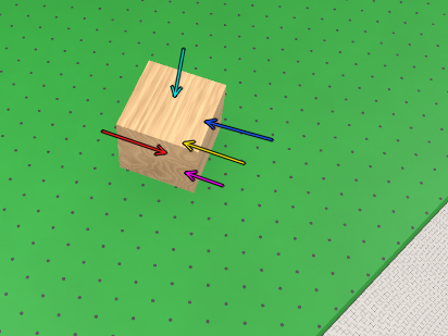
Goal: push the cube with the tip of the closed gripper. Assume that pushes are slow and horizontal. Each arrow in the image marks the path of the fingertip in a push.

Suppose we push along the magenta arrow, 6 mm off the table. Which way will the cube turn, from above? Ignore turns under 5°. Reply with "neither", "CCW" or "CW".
CW
